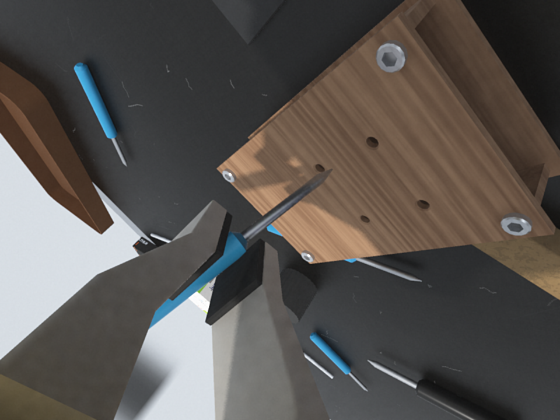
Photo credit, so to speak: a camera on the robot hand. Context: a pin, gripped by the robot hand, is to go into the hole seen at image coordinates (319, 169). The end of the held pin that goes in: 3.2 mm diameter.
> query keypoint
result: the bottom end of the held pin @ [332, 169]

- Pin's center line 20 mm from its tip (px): [279, 210]
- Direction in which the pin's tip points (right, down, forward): [0.77, -0.60, 0.21]
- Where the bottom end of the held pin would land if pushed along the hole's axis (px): [339, 159]
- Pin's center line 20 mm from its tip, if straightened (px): [296, 216]
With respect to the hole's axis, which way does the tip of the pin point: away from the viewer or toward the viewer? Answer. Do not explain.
Toward
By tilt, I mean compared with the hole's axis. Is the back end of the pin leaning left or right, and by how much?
Left, 14°
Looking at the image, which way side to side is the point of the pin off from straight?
Right
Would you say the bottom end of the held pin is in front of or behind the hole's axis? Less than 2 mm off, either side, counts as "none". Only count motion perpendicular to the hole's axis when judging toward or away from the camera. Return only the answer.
In front
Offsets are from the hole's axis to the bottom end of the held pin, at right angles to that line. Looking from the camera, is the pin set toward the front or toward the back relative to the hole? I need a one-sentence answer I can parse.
It is set toward the front.
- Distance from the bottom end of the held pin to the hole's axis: 10.2 mm
